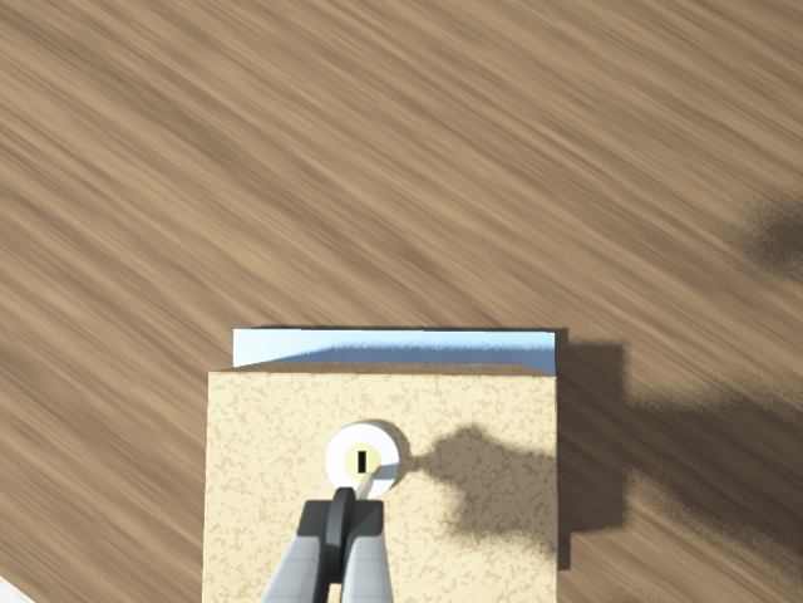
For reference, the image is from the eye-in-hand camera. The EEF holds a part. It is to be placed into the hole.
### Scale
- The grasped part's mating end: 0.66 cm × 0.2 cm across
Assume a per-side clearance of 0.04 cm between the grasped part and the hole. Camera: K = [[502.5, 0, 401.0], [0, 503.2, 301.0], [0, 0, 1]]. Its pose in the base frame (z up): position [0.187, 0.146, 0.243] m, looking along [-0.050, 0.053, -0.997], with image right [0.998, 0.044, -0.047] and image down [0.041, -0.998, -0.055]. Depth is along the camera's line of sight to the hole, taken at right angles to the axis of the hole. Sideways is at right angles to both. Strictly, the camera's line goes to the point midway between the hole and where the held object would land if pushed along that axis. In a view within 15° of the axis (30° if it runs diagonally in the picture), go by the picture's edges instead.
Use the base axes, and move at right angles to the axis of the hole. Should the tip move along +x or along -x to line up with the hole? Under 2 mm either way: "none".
-x

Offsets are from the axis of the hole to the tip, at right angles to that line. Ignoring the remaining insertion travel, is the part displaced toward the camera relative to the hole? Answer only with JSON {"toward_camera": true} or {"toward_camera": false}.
{"toward_camera": false}

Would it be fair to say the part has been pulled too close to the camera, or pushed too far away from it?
pushed

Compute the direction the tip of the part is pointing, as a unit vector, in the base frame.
[0.05, 0.00, -1.00]

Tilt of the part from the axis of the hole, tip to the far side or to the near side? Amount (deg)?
Near side, 1°

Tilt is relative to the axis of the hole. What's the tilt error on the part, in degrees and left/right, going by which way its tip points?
2° right

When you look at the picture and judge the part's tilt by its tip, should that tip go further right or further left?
The tip should go further left.

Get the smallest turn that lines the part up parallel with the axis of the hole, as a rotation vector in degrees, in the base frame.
[0, 3, 0]
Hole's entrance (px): (362, 461)
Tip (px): (370, 479)
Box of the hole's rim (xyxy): [357, 450, 366, 473]
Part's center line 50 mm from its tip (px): (334, 549)
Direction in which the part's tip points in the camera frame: [0.09, 0.05, 0.99]
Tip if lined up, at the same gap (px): (361, 463)
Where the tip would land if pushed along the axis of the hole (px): (371, 478)
